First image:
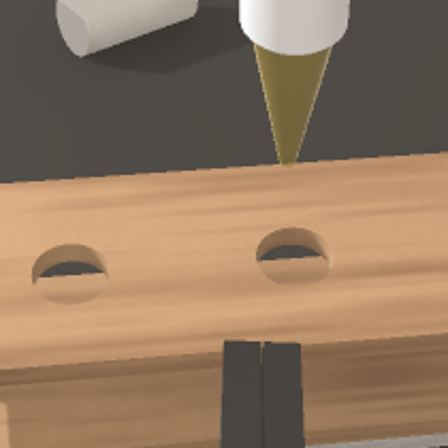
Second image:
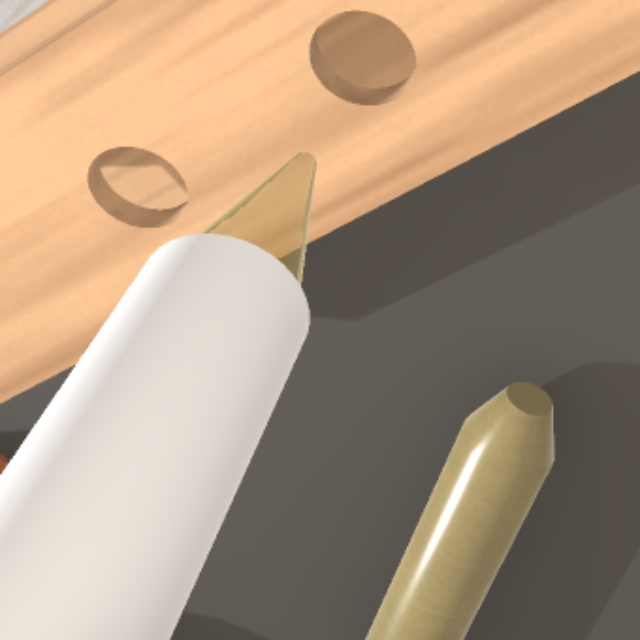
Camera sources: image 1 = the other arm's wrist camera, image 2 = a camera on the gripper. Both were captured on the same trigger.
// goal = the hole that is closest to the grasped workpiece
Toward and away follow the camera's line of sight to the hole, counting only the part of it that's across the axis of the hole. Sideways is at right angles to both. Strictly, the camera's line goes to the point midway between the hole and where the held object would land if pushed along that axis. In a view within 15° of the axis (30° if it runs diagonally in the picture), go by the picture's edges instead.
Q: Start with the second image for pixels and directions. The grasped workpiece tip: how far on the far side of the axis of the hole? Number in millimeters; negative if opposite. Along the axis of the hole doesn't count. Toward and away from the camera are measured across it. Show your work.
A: The second image: tip at [305, 162], hole at [363, 59]
The first image: tip at [287, 161], hole at [294, 256]
Let g be the gap along the axis, d the offset away from the second image's camera, and s the offset to the right in the second image
s ≈ -1.8 mm
In the second image it looks 11.6 mm out along the axis: 0.51 g + 0.86 d + 0.01 s = 11.6
In the first image it looks 13.3 mm out along the axis: 0.66 g - 0.54 d - 0.52 s = 13.3
Solving: g = 20.1 mm, d = 1.6 mm
Answer: 1.6
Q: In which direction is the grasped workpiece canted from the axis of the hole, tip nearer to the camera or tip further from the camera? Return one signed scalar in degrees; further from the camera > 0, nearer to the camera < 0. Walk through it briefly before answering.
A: If it were straight, the grasped workpiece would be seen about 36° from end-on
It's seen about 34° from end-on
Its tail end leans 36 - 34 = 2° nearer to the camera, so its tip points further from the camera
Answer: 2
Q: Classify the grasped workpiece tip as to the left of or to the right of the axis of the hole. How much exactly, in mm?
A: 1.8 mm left
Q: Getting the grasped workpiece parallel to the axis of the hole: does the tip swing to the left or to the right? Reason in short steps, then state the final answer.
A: Tip at [305, 162]
50 mm back along its center line: [93, 539]
If it were straight, that would be at [142, 573]
The difference has a component of 57.6 px to the left
At about 15.72 px/mm, that's 57.6 / 15.72 = 3.7 mm
Its tail end leans asin(3.7 / 50) = 4° that way, so its tip points to the right
Answer: Left
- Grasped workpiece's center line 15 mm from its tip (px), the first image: [291, 76]
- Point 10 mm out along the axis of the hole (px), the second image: [346, 104]
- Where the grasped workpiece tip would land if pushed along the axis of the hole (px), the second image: [343, 64]
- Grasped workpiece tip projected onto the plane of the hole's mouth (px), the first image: [279, 255]
